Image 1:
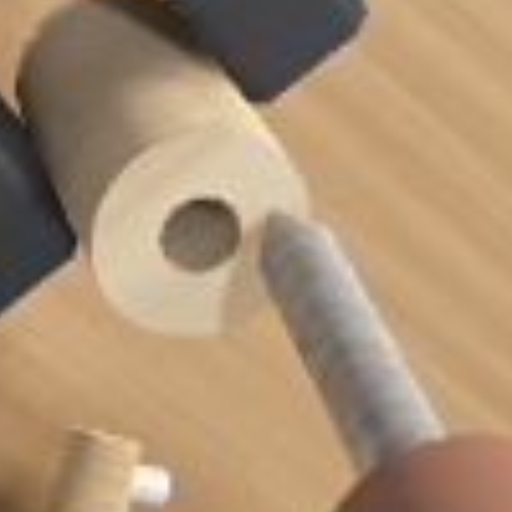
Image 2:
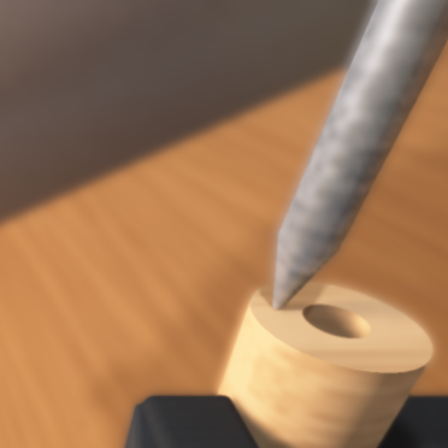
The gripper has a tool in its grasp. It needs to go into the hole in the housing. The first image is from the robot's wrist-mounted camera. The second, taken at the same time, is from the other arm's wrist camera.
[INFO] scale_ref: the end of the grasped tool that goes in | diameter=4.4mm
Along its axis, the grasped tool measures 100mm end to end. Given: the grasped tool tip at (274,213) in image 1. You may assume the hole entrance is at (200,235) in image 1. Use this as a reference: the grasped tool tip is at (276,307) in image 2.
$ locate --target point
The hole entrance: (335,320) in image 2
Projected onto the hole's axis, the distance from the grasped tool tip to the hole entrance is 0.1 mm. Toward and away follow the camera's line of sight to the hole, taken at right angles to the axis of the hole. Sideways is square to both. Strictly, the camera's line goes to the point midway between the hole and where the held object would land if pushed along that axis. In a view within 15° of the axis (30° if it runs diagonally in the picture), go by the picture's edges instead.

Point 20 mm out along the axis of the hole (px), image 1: (288,383)
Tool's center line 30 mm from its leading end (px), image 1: (399,451)
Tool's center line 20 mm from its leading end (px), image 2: (392,61)
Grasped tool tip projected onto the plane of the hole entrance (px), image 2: (276,308)
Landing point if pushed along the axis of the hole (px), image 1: (273,212)

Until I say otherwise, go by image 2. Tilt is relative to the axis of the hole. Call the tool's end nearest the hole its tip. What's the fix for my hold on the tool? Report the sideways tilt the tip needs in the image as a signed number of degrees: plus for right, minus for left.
3.2°

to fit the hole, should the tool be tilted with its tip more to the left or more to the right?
right

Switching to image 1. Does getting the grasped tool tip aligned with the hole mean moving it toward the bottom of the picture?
Yes
